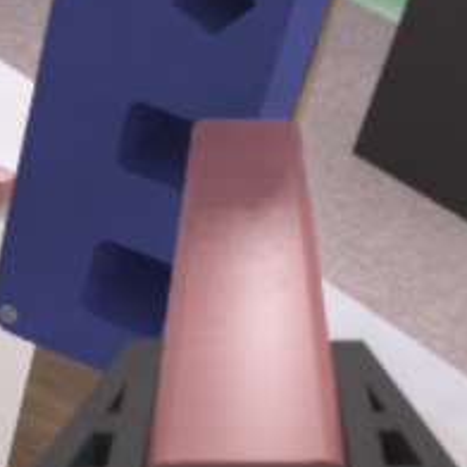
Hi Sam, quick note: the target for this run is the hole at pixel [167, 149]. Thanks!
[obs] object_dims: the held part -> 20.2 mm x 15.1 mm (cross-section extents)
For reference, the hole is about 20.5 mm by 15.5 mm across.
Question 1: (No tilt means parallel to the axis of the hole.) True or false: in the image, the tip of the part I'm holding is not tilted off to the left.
False

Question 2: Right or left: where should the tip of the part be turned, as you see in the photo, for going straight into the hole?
right

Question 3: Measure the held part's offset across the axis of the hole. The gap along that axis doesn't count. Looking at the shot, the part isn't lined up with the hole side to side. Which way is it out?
Right

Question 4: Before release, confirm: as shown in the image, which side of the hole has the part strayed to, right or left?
Right

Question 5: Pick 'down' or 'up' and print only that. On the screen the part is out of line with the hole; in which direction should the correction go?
down

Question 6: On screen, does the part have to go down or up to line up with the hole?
Down

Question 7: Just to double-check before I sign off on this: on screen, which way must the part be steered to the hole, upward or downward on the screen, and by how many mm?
Downward, 4 mm

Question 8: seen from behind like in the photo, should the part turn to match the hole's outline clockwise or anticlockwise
clockwise

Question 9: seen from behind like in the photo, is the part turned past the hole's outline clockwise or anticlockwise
anticlockwise

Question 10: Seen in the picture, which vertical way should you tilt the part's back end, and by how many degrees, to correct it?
Up, 4°
